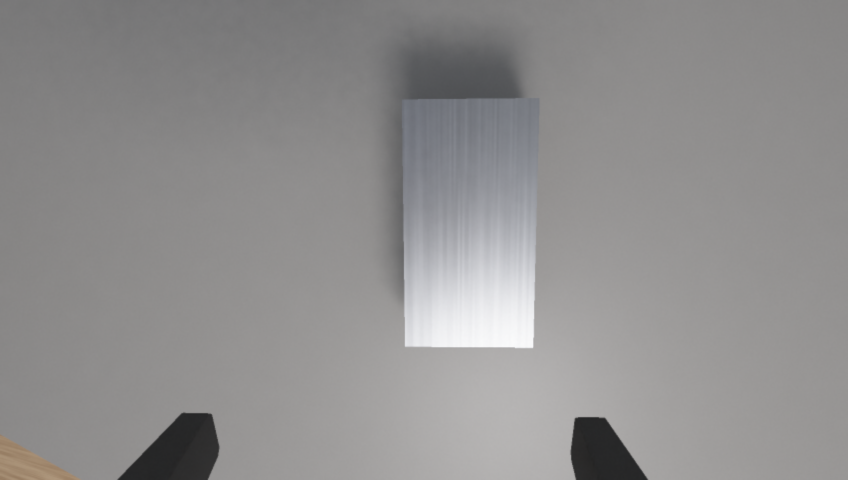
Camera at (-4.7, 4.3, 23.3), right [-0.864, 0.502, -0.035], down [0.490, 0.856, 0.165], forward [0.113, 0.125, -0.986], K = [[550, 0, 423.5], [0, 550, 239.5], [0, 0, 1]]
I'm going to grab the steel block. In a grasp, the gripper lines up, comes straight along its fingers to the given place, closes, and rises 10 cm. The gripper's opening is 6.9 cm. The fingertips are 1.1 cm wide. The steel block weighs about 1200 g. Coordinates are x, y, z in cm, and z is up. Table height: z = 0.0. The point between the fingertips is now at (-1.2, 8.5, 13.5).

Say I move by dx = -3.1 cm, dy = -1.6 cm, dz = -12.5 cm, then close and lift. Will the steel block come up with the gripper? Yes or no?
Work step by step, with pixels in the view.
Open fingertips: (381, 208) and (551, 208)
Their height above the table: 0.9 cm
Way in: clear.
The fingers overlap it by 2.8 cm from their tips.
Width at the pads: 4.7 cm
Once gripped, the pads press on it head-on.
Weight: about 1200 g
Center of mass: (467, 221)
The pads can hold that.
Answer: Yes

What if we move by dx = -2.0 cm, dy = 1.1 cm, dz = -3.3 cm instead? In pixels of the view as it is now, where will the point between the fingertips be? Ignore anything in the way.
(496, 363)

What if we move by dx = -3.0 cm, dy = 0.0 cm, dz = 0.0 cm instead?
(532, 359)

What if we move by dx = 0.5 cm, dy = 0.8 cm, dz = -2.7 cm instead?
(401, 412)

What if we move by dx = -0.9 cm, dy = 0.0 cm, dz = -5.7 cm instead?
(436, 320)
